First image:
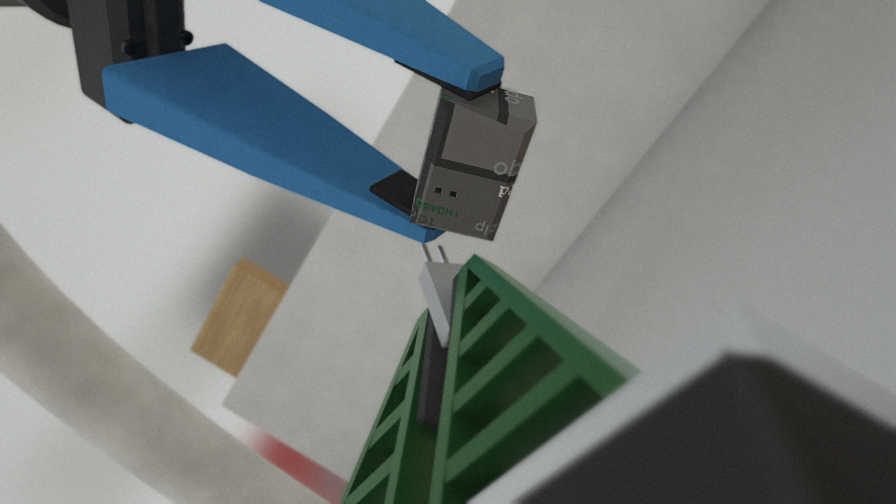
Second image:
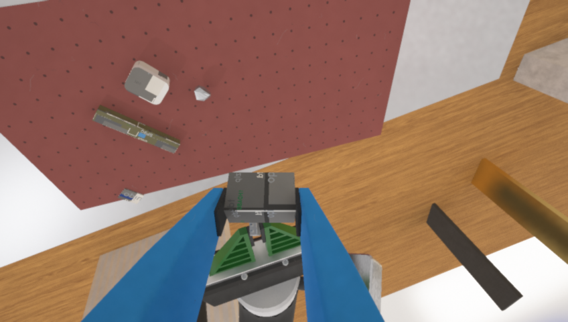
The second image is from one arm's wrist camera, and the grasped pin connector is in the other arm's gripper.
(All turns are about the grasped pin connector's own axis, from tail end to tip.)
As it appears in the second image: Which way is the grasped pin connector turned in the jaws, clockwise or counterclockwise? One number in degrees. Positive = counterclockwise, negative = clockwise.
-13

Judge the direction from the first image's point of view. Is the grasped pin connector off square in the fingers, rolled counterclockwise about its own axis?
yes

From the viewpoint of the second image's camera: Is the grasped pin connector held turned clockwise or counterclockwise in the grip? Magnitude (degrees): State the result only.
13° clockwise

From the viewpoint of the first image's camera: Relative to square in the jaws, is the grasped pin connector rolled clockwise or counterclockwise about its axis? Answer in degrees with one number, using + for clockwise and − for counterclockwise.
-13

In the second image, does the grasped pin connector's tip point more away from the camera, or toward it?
toward
